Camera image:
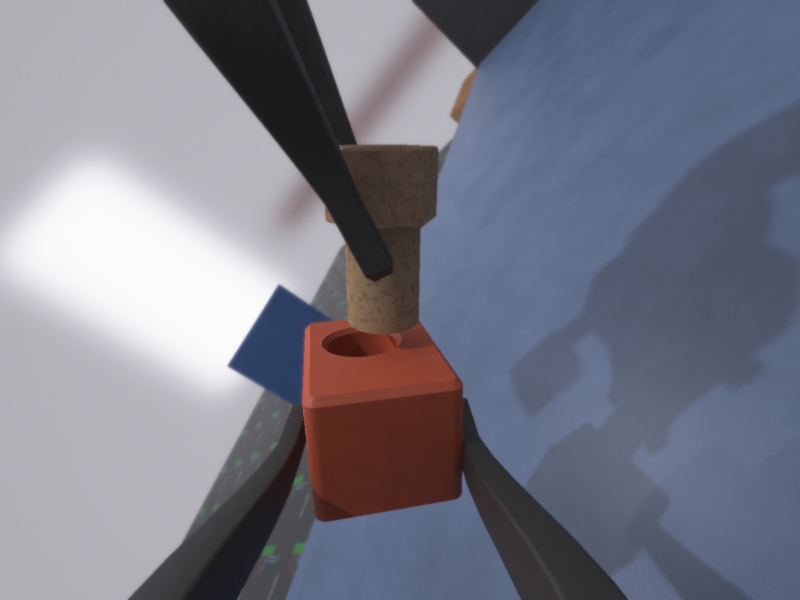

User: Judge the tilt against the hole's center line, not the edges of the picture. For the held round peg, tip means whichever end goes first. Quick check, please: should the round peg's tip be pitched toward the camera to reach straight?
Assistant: Yes
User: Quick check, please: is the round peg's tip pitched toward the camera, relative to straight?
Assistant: No
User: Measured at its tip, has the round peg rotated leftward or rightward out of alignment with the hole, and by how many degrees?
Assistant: Leftward, 2°
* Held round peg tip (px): [383, 319]
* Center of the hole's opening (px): [362, 340]
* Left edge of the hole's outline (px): [326, 342]
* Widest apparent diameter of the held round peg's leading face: 70 px
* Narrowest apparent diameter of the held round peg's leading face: 28 px
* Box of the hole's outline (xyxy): [326, 327, 397, 354]
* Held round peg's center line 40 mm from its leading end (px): [381, 151]
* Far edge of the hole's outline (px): [362, 327]
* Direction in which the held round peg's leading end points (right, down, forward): [0.00, 0.94, 0.35]
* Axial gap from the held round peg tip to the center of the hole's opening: 5.8 mm
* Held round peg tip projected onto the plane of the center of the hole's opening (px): [384, 340]
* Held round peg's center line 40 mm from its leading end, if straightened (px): [375, 151]
